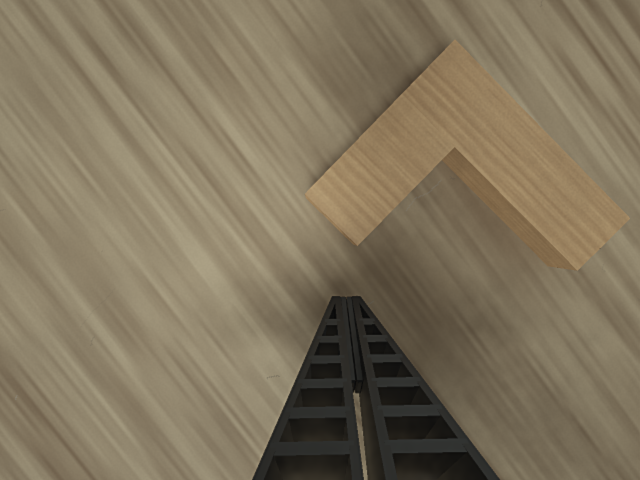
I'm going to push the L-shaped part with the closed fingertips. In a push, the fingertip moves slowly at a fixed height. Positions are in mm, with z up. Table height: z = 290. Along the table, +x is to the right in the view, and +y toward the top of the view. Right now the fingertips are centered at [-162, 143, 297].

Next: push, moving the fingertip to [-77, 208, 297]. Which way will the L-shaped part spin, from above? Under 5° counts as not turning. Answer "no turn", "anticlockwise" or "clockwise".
anticlockwise
